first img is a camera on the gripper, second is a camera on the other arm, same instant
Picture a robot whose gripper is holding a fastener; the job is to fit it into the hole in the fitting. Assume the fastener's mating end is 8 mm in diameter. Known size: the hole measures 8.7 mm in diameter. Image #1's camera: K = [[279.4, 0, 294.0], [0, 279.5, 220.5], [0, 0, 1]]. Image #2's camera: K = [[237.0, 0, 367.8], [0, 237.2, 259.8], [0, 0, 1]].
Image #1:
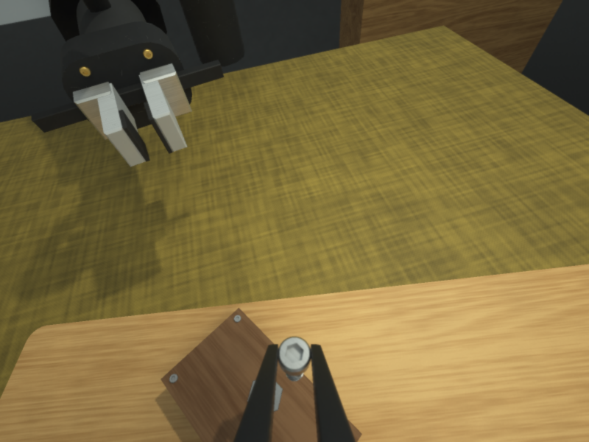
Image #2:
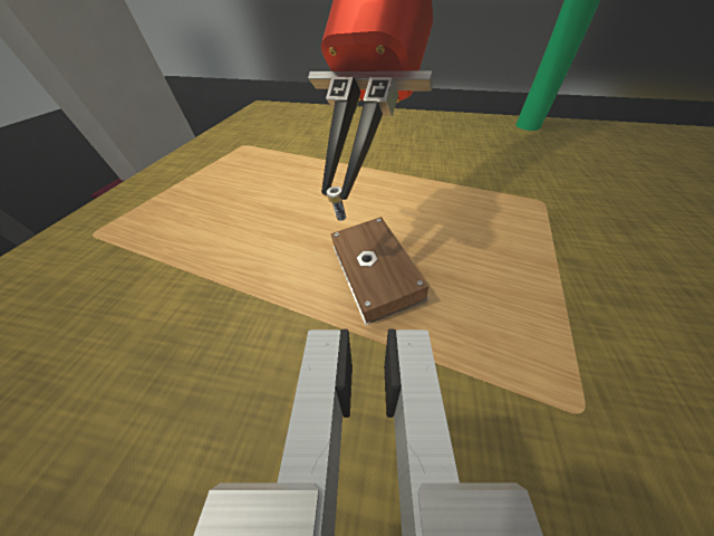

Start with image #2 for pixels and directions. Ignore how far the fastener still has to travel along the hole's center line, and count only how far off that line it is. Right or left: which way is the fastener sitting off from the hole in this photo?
left
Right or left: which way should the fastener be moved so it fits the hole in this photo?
right
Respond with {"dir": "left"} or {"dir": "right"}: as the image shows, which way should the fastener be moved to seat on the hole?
{"dir": "right"}
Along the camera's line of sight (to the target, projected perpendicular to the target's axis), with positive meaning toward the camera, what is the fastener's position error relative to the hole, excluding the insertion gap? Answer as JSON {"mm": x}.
{"mm": -8.0}
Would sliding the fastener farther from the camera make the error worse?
Yes
